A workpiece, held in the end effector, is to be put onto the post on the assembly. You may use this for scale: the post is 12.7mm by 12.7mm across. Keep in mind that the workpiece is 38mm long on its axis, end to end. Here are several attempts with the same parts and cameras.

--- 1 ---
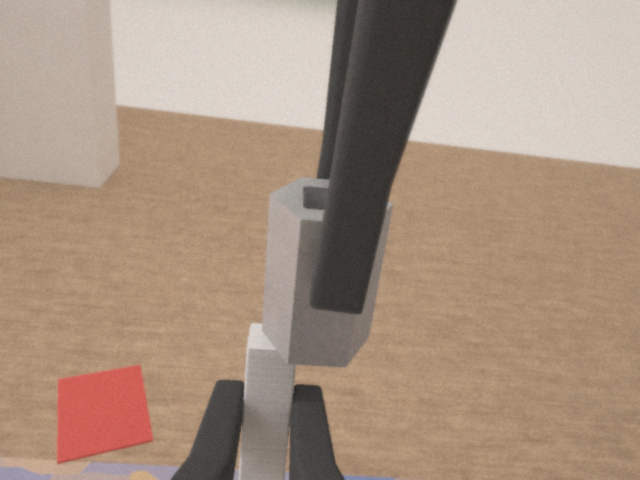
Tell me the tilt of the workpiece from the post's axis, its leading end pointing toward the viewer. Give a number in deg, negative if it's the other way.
-7.7

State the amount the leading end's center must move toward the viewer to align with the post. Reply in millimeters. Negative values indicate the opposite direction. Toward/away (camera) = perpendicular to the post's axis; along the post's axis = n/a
-0.2

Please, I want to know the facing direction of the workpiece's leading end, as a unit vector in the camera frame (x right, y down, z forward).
[-0.10, 0.88, 0.46]

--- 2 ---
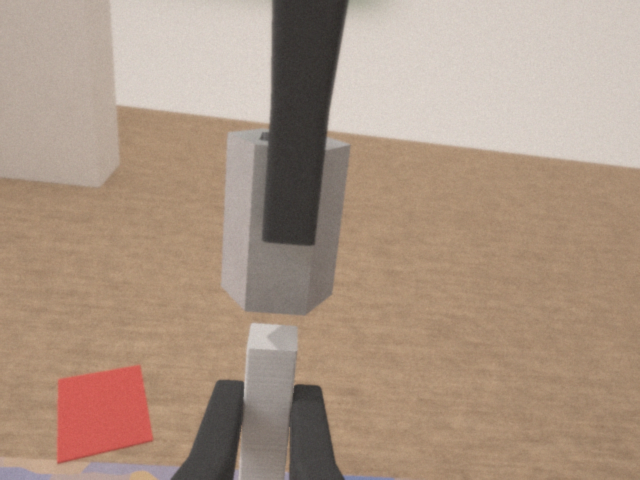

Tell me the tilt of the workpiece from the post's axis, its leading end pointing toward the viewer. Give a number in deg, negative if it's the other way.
0.0

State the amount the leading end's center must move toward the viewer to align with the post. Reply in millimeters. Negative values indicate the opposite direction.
0.0

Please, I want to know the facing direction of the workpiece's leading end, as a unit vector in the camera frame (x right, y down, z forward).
[-0.10, 0.94, 0.33]

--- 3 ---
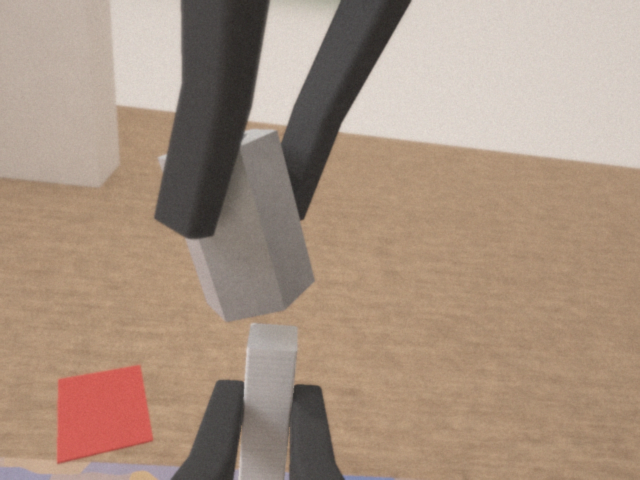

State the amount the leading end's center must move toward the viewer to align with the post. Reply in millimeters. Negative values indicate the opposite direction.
-0.3

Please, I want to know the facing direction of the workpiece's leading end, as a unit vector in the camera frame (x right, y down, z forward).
[0.22, 0.91, 0.34]

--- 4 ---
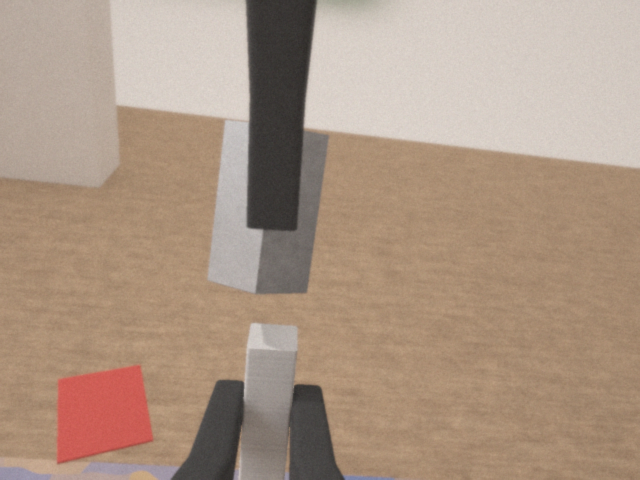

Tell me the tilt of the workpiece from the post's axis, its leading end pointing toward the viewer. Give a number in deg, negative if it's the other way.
11.4

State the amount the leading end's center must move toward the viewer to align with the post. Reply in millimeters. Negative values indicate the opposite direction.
3.0

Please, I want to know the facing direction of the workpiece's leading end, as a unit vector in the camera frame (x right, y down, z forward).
[-0.14, 0.98, 0.14]
